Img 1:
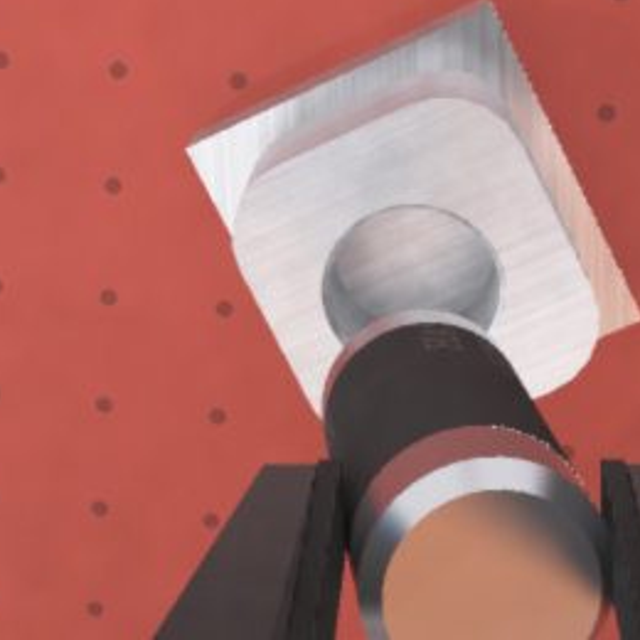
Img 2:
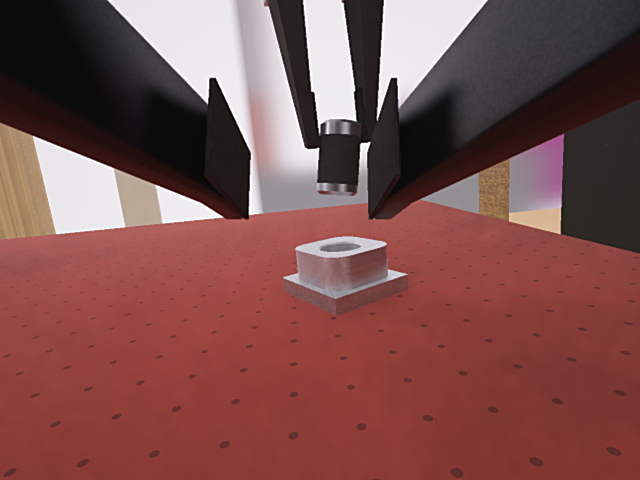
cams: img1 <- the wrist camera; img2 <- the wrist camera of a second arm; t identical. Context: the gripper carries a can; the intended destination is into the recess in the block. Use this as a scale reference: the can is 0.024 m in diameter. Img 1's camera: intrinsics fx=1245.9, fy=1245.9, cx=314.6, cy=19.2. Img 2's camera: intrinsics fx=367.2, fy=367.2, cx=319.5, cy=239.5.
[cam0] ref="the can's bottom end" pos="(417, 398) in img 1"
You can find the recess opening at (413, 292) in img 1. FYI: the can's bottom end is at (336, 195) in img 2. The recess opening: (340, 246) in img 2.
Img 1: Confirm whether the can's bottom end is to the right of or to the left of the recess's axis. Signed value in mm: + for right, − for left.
0.3
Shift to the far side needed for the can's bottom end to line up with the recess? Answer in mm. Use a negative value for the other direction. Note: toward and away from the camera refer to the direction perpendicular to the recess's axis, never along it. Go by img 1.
-0.6
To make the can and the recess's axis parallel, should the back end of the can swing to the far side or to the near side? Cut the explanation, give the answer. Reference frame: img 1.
far side
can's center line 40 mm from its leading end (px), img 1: (488, 584)
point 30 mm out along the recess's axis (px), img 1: (414, 388)
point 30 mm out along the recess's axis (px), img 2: (336, 197)
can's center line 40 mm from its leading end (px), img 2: (340, 125)
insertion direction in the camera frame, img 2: [0.09, 0.98, 0.20]
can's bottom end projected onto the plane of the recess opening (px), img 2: (341, 246)
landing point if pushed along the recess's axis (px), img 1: (416, 296)
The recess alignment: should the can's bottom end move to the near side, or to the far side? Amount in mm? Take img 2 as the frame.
far side, 0.5 mm
